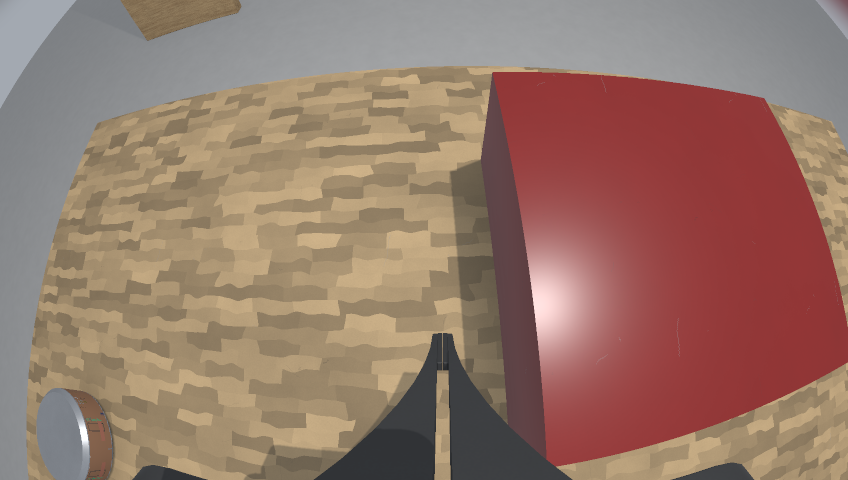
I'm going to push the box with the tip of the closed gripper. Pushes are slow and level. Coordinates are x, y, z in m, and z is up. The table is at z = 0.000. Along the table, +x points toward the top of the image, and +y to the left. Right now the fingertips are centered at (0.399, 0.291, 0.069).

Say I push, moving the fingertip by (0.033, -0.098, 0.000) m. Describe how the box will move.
It slides along with almost no turn.
